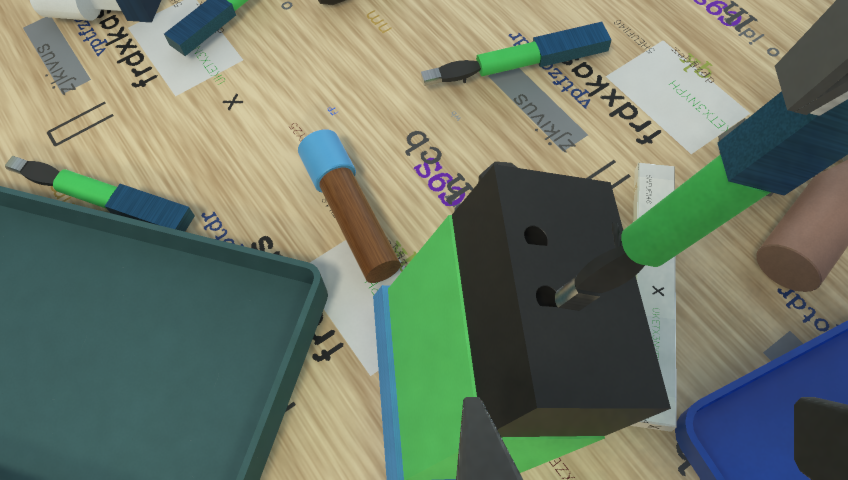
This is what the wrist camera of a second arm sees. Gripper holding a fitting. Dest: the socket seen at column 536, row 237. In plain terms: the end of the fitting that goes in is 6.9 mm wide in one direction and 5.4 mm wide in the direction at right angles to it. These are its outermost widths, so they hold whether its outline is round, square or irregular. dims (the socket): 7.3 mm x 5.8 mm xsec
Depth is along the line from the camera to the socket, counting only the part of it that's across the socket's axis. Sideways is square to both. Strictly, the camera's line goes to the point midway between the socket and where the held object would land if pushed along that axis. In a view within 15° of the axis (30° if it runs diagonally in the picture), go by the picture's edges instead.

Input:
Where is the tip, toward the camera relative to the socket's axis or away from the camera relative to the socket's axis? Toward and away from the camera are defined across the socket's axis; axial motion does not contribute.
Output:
Toward
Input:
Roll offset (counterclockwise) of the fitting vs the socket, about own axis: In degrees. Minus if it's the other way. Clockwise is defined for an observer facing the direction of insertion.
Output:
-5
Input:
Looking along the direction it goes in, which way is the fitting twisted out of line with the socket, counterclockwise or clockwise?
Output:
It's twisted 5° clockwise out of line.
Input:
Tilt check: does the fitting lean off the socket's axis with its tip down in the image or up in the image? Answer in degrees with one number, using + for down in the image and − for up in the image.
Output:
0
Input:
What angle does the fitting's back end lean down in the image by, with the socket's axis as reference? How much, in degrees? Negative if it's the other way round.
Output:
0
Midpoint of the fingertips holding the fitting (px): (841, 102)
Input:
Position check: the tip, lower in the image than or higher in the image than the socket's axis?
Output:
Lower
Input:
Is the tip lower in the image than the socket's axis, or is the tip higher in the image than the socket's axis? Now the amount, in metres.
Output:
Lower, 0.017 m
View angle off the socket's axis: 43°
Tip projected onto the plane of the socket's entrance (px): (527, 330)
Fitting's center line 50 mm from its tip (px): (724, 187)
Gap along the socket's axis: 0.018 m
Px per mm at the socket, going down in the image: 3.7
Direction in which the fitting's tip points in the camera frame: [-0.38, 0.46, 0.80]
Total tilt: 0°
